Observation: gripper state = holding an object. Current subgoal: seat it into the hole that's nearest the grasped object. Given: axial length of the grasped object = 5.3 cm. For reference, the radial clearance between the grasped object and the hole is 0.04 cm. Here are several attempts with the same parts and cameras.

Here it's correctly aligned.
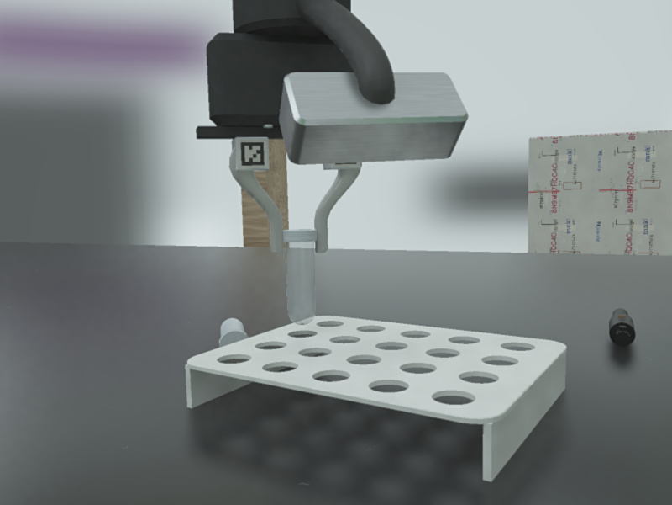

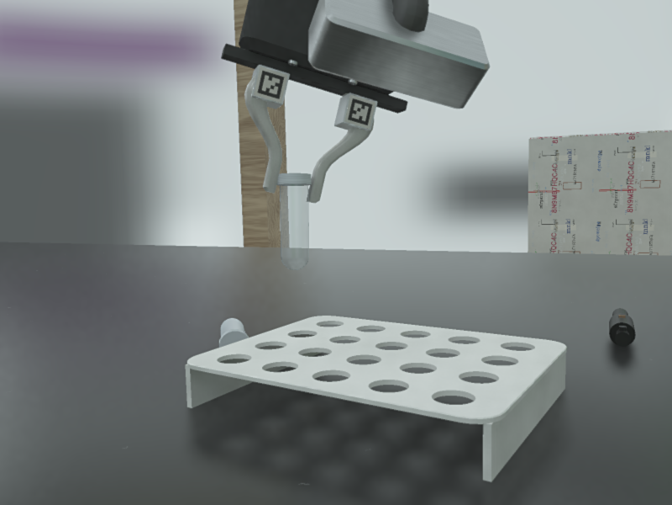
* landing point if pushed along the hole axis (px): x=297, y=333

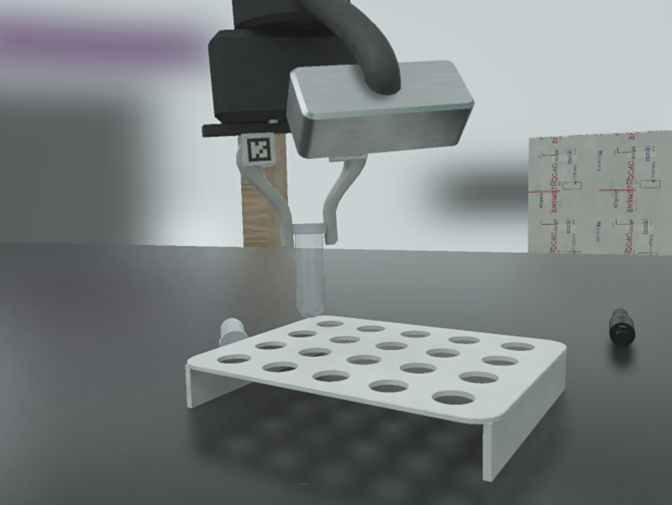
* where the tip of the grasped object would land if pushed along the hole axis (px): x=311, y=333

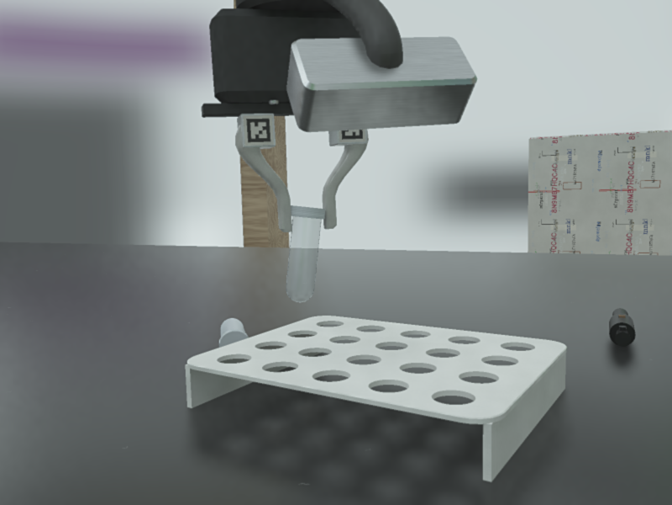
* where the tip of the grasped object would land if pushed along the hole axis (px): x=299, y=334

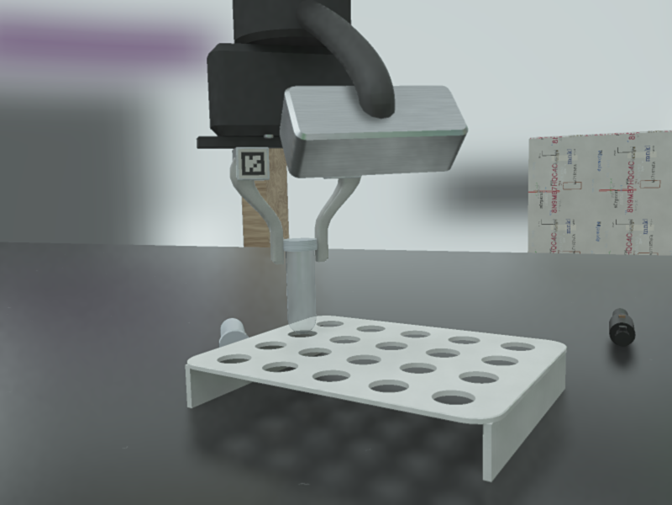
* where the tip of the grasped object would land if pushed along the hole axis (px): x=302, y=333
